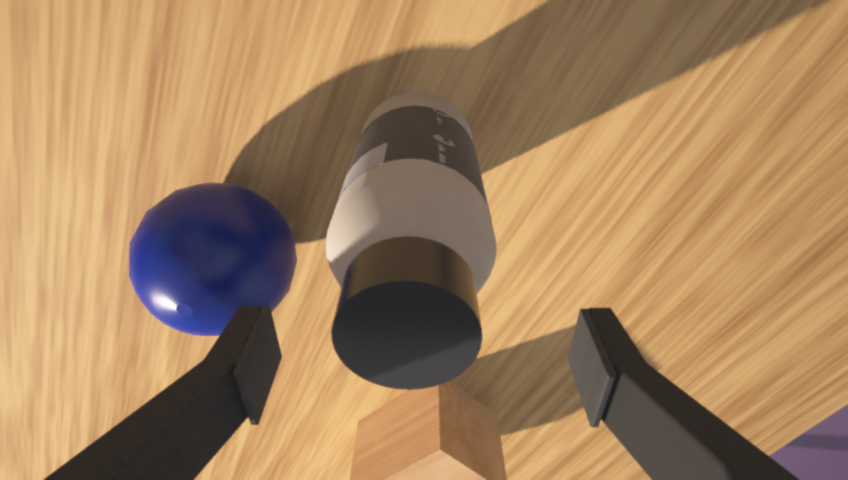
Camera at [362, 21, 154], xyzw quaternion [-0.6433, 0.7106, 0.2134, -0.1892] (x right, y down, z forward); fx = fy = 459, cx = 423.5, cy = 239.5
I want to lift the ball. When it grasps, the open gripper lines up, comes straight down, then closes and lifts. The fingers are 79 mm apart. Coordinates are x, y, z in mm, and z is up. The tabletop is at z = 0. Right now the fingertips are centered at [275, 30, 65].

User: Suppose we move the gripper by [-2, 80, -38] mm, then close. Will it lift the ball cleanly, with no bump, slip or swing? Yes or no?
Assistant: Yes

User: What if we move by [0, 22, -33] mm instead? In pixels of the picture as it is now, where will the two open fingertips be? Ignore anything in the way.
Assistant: [240, 264] and [479, 265]

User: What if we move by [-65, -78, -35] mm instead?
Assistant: [537, 373] and [736, 375]

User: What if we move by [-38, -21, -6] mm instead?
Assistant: [379, 399] and [626, 401]

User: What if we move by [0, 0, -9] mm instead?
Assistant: [286, 308] and [564, 310]

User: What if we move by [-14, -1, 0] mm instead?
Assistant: [293, 367] and [571, 369]

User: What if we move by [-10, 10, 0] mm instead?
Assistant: [253, 359] and [535, 361]

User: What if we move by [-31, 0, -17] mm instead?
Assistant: [315, 362] and [552, 364]

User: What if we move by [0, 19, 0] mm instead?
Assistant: [208, 336] and [501, 338]
